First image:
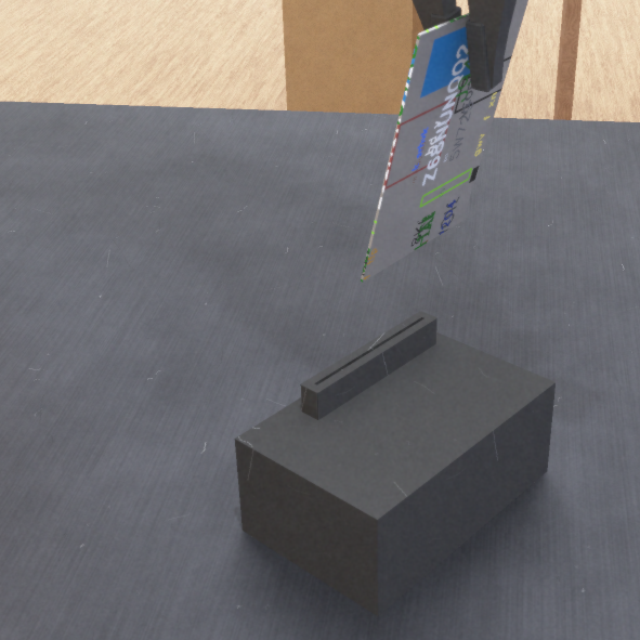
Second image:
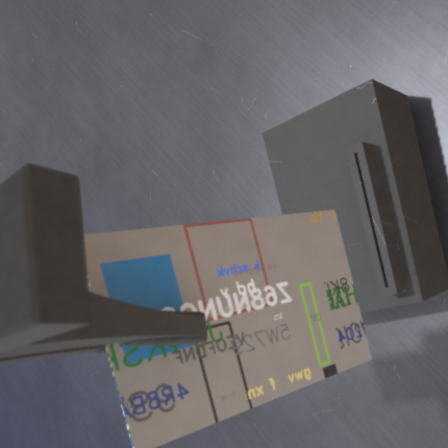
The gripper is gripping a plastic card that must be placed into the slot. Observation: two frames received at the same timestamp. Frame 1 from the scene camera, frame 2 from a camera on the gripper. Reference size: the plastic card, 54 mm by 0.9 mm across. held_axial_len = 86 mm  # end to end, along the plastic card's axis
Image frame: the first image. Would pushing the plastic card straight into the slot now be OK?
No. Tilt the plastic card's rear end 11° left and 11° farther from the camera, pivoting on its tip. Move the plastic card 14 mm left and 18 mm closer to the camera. Then slide it straight in.
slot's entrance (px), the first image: (372, 349)
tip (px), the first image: (413, 249)
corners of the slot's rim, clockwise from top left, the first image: (316, 382), (420, 318), (422, 319), (319, 383)
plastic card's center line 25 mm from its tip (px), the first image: (430, 188)
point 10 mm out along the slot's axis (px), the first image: (371, 323)
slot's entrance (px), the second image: (371, 220)
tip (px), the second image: (353, 285)
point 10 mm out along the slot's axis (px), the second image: (359, 221)
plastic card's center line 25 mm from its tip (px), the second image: (299, 298)
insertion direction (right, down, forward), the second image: [0.54, -0.19, 0.82]
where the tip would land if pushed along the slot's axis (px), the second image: (386, 275)
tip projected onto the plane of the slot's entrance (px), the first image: (412, 322)
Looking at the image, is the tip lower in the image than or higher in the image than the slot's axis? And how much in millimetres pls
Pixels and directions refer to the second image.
22 mm lower
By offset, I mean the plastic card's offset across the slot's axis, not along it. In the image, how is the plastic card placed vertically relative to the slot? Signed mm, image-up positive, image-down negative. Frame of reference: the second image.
-22 mm
